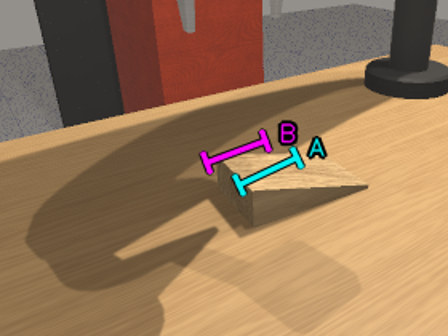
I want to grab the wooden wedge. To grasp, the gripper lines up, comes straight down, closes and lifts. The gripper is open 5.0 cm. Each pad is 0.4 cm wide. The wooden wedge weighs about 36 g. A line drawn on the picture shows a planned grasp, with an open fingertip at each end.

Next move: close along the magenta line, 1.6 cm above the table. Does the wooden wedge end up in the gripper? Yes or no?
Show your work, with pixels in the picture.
Open fingertips: (206, 162) and (265, 140)
Way in: clear.
Between the pads: nothing. They close 0.6 cm to the side of it.
Answer: No
